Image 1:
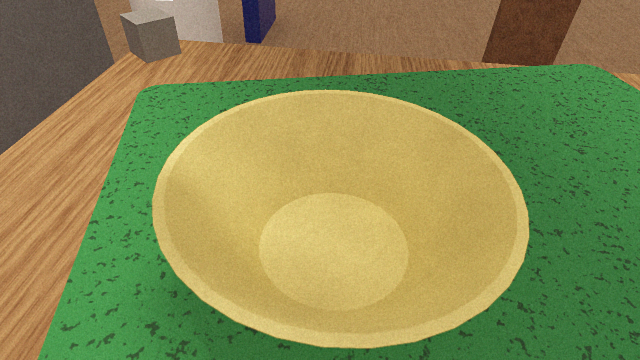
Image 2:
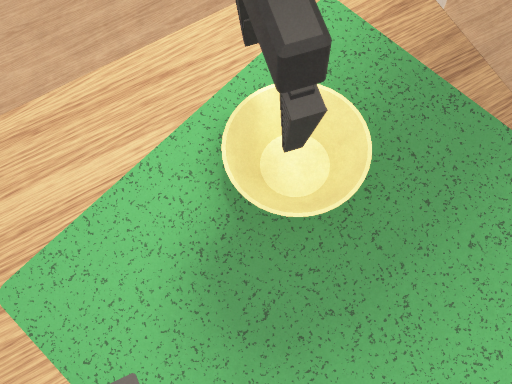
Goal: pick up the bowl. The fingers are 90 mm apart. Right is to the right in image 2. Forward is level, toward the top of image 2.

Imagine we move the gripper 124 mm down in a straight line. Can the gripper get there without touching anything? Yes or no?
No
